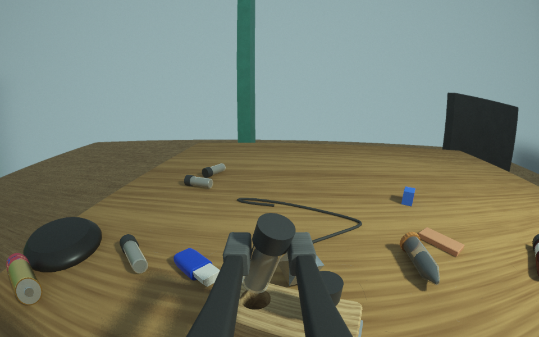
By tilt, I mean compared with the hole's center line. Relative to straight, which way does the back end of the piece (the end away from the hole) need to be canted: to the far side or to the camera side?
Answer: Far side

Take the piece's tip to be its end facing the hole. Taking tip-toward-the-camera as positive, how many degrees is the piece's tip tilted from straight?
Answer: -13 degrees

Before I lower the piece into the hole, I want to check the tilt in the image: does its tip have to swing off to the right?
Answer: Yes
